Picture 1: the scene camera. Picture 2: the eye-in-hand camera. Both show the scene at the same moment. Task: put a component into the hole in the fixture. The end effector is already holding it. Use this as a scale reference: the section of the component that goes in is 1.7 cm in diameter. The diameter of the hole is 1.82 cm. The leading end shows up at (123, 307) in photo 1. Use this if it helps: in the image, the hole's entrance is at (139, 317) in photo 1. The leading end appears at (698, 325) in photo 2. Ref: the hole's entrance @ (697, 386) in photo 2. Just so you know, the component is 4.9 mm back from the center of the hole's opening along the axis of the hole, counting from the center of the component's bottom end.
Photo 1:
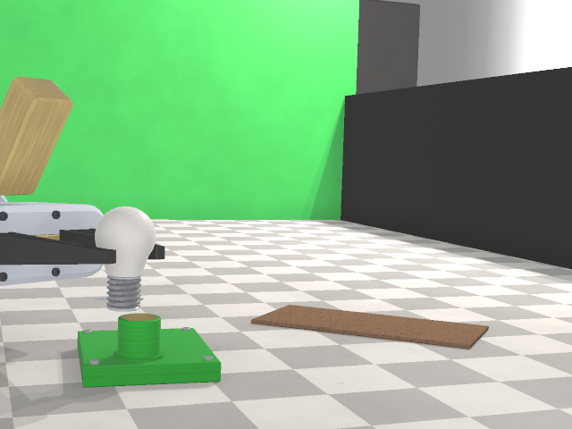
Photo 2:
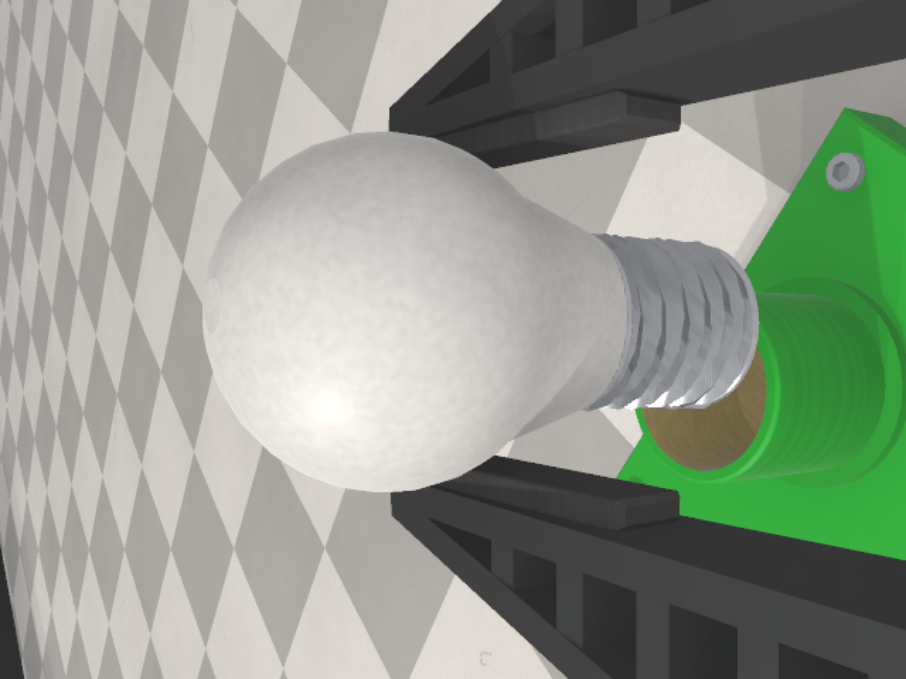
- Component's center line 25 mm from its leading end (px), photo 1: (124, 257)
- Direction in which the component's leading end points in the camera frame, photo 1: [-0.05, 0.99, 0.11]
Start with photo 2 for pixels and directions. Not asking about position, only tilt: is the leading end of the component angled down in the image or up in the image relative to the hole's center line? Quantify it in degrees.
1° down
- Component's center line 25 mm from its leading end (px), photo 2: (492, 317)
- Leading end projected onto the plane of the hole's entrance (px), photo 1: (123, 317)
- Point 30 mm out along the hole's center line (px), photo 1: (140, 256)
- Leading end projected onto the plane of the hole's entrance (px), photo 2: (731, 326)
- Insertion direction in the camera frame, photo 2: [0.84, 0.00, 0.55]
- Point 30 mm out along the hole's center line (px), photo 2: (468, 395)
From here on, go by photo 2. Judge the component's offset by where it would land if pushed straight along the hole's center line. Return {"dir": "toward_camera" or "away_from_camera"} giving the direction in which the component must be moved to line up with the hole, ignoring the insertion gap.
{"dir": "away_from_camera"}
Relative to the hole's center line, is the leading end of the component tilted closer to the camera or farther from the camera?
Closer
